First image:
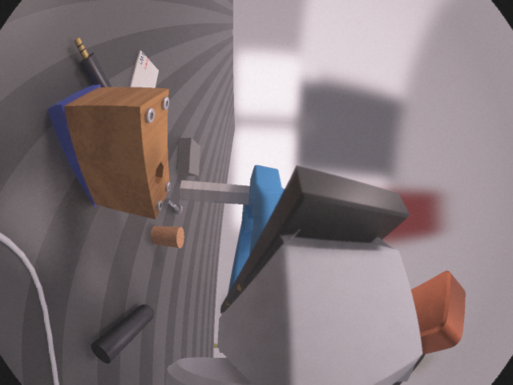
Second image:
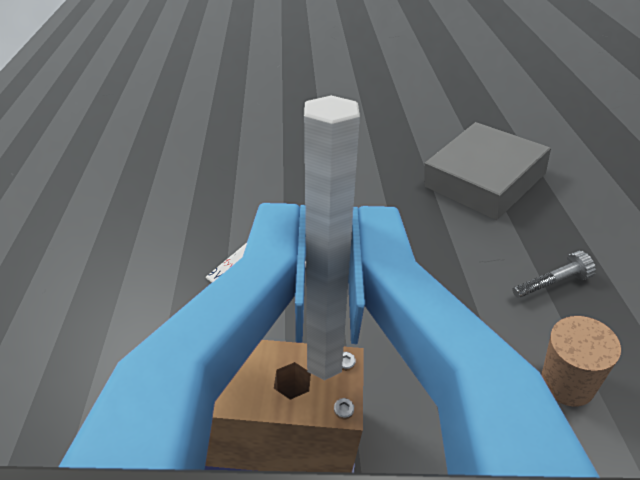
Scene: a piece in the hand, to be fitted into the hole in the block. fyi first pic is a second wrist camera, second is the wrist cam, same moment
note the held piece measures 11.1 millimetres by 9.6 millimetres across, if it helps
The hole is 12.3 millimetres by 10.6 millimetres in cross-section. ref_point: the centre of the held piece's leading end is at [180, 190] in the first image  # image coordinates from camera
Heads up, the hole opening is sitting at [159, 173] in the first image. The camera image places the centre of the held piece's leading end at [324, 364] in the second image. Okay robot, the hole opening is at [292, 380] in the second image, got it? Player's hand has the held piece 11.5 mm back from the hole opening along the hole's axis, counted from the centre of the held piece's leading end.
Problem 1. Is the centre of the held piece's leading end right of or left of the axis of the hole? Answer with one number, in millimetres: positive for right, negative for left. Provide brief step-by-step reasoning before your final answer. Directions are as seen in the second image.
Tip at [324, 364], hole at [292, 380]
Gap along the axis ≈ 11.5 mm
Pushed straight in, it lands at [322, 383]
Its miss has a component of 30.5 px right
Scale that way ≈ 3.34 px/mm
Offset = 30.5 / 3.34 = 9.1 mm
Answer: 9.1

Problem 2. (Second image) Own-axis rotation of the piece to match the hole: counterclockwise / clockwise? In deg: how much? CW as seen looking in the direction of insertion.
4 degrees clockwise

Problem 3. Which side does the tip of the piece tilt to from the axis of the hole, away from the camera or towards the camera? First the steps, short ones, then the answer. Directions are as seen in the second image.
Tip at [324, 364]
50 mm back along its center line: [328, 224]
If it were straight, that would be at [334, 243]
The difference has a component of 19.2 px away from the camera
At about 3.43 px/mm, that's 19.2 / 3.43 = 5.6 mm
Its tail end leans asin(5.6 / 50) = 6° that way, so its tip points towards the camera
Answer: Towards

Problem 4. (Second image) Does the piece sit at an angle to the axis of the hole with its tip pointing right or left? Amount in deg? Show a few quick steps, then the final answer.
Tip at [324, 364]
50 mm back along its center line: [328, 224]
If it were straight, that would be at [334, 243]
The difference has a component of 6.1 px left
At about 4.79 px/mm, that's 6.1 / 4.79 = 1.3 mm
Its tail end leans asin(1.3 / 50) = 1° that way, so its tip points right
Answer: 1 degree right
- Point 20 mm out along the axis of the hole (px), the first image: [196, 180]
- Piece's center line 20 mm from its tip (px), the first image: [217, 193]
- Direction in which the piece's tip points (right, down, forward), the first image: [-0.97, -0.07, -0.23]
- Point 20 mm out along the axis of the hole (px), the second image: [291, 345]
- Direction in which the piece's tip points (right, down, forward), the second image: [-0.01, 0.76, 0.64]
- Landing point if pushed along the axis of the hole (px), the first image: [161, 186]
